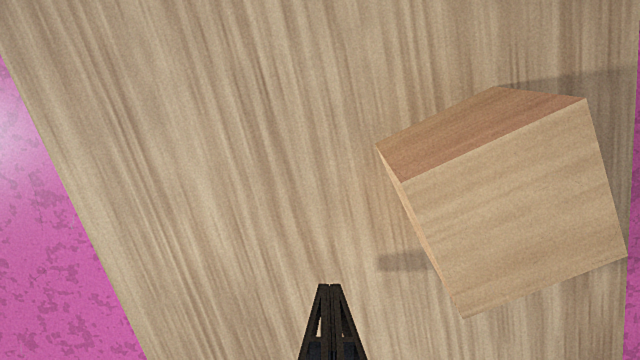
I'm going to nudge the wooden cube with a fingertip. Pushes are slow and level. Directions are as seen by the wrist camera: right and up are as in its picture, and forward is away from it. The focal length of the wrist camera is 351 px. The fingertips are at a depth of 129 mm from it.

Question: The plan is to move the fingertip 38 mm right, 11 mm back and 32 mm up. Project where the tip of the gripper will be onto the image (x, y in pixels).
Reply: (442, 207)

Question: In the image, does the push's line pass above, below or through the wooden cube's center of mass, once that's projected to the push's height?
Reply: Through it

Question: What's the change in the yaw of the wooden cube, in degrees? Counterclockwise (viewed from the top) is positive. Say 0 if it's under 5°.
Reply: 0

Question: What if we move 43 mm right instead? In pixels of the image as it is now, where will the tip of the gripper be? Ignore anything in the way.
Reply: (446, 292)

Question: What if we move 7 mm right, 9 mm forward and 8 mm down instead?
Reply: (347, 305)
